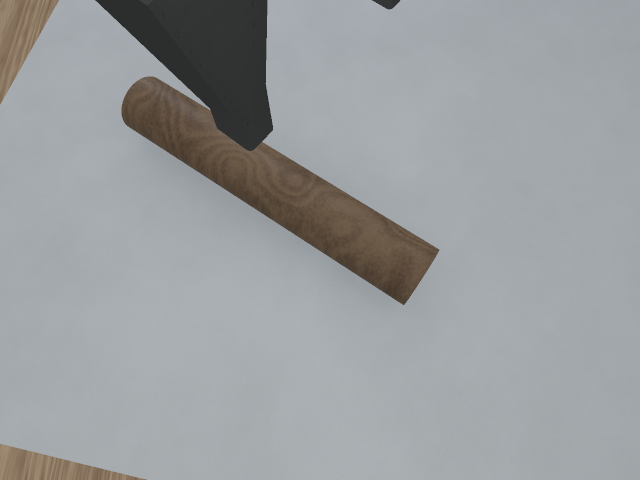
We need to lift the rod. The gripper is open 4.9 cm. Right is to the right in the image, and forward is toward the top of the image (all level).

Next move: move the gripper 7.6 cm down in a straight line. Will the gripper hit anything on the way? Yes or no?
No
